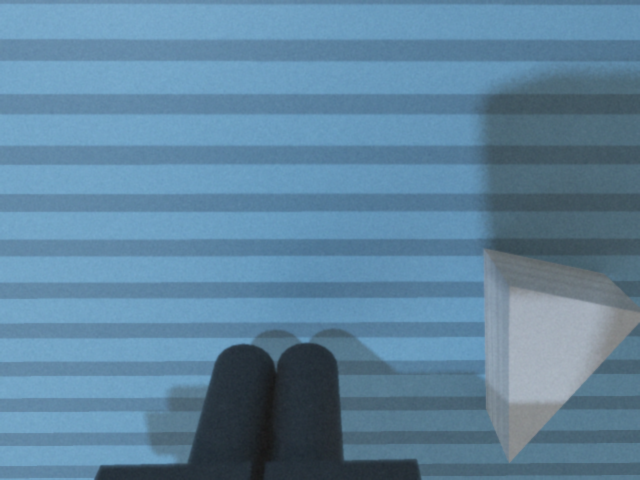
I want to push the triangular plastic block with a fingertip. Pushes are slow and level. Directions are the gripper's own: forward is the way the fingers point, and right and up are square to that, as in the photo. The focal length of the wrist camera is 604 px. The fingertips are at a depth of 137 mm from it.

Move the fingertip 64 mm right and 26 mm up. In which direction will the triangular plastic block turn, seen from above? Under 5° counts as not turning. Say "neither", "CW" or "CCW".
CW

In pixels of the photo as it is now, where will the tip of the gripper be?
(575, 264)

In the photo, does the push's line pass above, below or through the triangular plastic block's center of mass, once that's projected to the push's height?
Above it
